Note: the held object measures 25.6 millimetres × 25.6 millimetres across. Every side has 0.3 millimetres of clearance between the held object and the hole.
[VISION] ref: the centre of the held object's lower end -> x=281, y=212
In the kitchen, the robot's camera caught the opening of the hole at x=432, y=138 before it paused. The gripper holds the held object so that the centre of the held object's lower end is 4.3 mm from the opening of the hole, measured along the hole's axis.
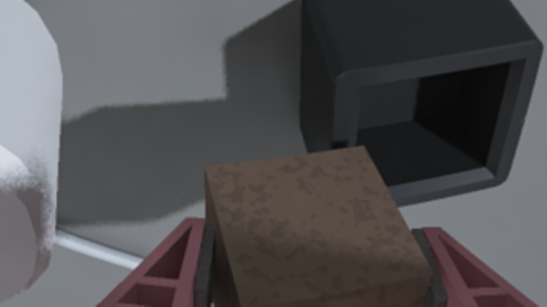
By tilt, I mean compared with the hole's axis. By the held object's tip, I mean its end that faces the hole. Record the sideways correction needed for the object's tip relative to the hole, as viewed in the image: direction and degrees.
Right, 5°
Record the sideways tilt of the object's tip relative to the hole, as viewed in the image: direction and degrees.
Left, 5°
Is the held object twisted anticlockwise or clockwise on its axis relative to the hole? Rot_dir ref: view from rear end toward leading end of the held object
Clockwise
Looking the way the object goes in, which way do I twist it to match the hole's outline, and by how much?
Counterclockwise, 4°
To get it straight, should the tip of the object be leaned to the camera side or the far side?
Lean it 5° to the camera side.
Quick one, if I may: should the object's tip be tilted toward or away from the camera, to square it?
Toward
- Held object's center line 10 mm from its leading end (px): x=296, y=254
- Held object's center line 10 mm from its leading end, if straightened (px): x=293, y=259
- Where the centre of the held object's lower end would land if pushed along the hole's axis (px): x=276, y=192
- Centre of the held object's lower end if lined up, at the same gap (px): x=441, y=155
